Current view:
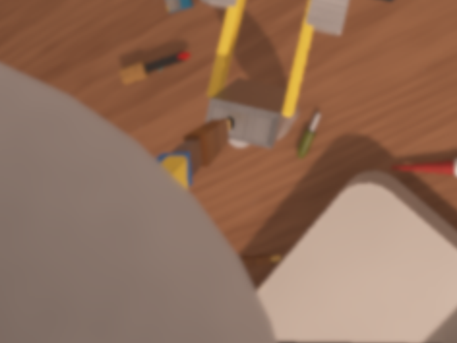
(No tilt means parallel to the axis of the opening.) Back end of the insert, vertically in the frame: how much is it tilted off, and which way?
3°, up

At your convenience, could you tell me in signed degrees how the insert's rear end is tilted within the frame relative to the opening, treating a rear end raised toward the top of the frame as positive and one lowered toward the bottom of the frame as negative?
+3°

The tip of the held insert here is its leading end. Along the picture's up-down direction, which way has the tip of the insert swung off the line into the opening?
Downward

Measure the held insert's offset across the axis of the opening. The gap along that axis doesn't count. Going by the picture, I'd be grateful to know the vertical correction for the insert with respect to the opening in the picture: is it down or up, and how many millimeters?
Down, 1 mm

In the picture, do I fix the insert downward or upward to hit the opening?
Fix it downward in the picture.
